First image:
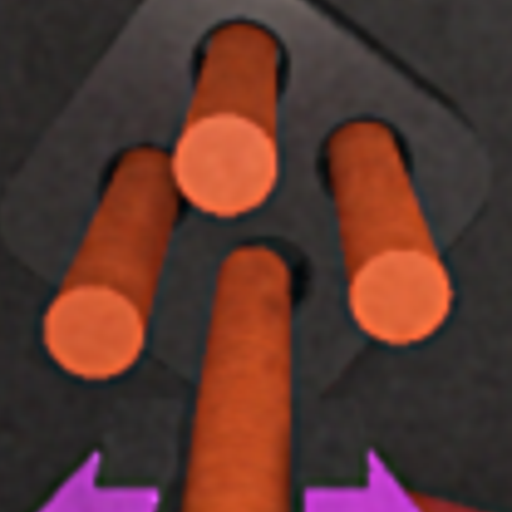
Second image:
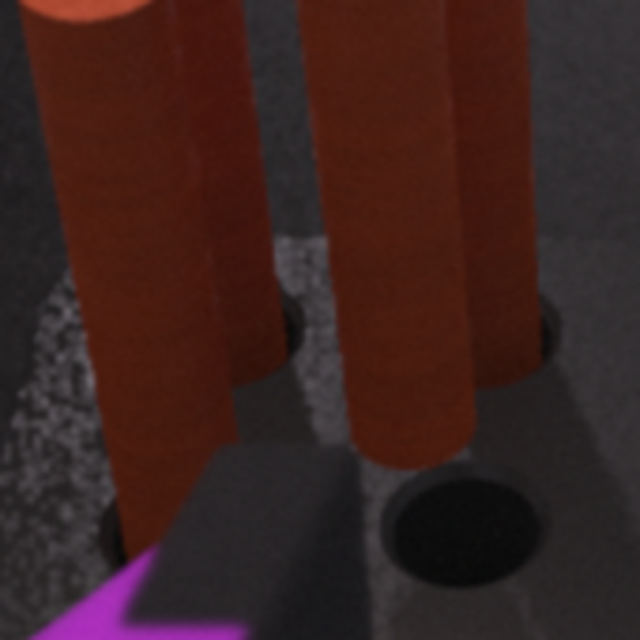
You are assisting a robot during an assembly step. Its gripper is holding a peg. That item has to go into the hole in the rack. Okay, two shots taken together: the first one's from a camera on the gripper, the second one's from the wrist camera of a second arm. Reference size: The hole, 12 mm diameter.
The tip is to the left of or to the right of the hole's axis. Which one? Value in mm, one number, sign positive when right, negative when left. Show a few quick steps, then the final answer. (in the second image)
Tip at [413, 424], hole at [465, 523]
Gap along the axis ≈ 10.1 mm
Pushed straight in, it lands at [420, 510]
Its miss has a component of 44.0 px left
Scale that way ≈ 12.35 px/mm
Offset = 44.0 / 12.35 = 3.6 mm
=> -3.6

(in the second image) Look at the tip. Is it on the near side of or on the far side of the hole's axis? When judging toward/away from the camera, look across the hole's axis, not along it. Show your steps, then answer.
The second image: tip at [413, 424], hole at [465, 523]
The first image: tip at [253, 281], hole at [268, 281]
Let g be the gap along the axis, d the offset away from the second image's camera, and s the offset to the right in the second image
s ≈ -3.6 mm
In the second image it looks 8.2 mm out along the axis: 0.67 g + 0.74 d + 0.01 s = 8.2
In the first image it looks 0.1 mm out along the axis: 0.33 g - 0.82 d + 0.46 s = 0.1
Solving: g = 10.1 mm, d = 1.9 mm
=> Far side

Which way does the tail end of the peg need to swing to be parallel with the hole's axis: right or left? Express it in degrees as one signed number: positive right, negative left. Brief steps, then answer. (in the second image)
Tip at [413, 424]
30 mm back along its center line: [383, 136]
If it were straight, that would be at [388, 136]
The difference has a component of 4.1 px left
At about 14.04 px/mm, that's 4.1 / 14.04 = 0.3 mm
Its tail end leans asin(0.3 / 30) = 1° that way, so its tip points right
=> 1
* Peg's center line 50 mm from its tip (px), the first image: [241, 440]
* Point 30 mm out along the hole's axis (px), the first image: [267, 360]
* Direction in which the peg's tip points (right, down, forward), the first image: [0.01, -0.31, 0.95]
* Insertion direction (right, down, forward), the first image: [0.00, -0.31, 0.95]
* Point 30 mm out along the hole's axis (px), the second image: [446, 253]
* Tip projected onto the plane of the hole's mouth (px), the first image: [254, 258]
